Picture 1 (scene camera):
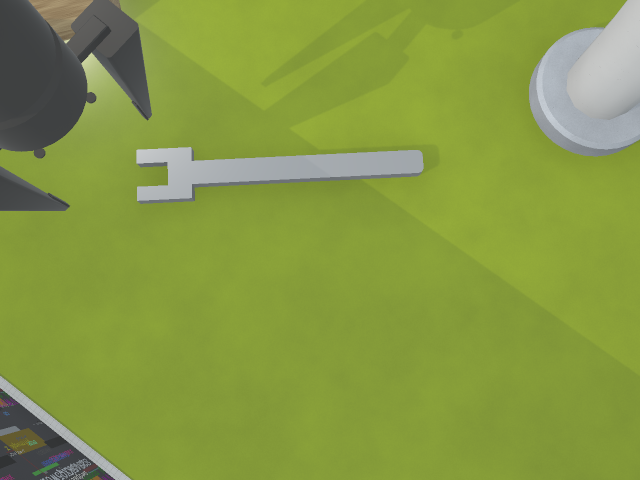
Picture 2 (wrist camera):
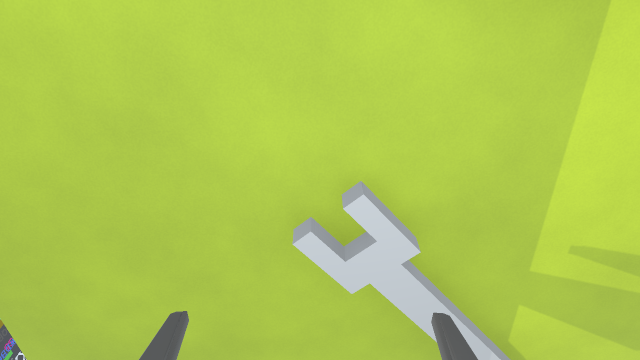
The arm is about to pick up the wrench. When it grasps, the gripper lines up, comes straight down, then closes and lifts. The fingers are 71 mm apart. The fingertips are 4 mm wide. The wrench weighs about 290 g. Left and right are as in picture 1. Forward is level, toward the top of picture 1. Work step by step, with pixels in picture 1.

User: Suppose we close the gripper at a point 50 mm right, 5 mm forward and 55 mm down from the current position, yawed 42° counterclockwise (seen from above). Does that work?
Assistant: Open fingertips: (202, 127) and (203, 224)
Their height above the table: 2 mm
Way in: clear.
The fingers overlap it by 7 mm from their tips.
Width at the pads: 16 mm
Once gripped, the pads press on it head-on.
Weight: about 290 g
Center of mass: (267, 170), 46 mm horizontally from the middle of where it's gripped
The pads can hold that.
Answer: Yes
